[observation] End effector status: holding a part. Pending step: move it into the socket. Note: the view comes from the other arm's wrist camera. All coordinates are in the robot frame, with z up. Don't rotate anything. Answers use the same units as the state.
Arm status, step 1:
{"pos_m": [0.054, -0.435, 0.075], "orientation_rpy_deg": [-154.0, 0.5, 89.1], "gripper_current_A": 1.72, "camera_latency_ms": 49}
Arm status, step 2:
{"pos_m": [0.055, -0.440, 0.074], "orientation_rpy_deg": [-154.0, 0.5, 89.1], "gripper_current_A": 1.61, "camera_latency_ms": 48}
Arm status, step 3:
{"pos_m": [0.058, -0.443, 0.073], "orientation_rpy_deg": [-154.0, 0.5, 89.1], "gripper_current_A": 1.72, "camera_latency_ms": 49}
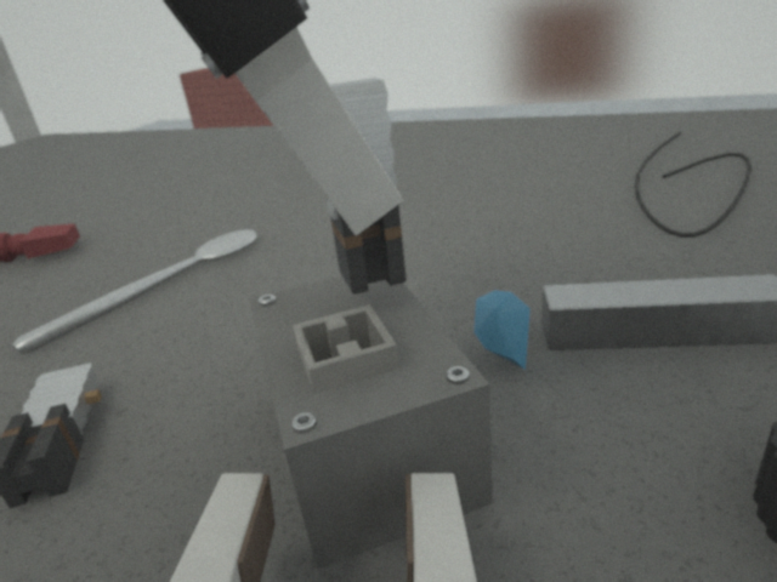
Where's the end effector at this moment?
[0.058, -0.443, 0.073]
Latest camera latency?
49 ms
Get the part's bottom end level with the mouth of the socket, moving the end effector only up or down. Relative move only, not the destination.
[0.000, 0.000, -0.001]
